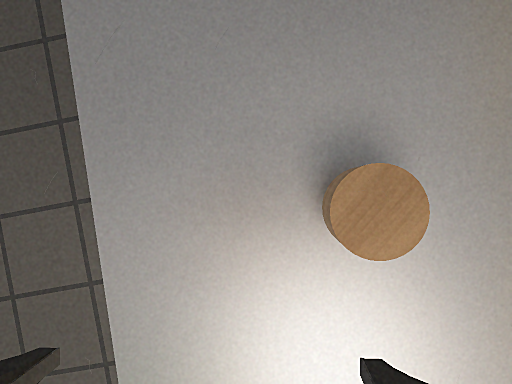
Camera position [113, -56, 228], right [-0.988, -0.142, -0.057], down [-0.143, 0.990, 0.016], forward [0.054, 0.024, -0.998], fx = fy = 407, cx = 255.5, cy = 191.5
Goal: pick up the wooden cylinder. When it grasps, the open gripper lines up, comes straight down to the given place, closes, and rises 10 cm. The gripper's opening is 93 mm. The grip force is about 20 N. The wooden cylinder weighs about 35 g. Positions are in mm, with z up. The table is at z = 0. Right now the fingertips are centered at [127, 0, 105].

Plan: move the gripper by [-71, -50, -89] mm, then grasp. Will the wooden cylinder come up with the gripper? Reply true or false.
true
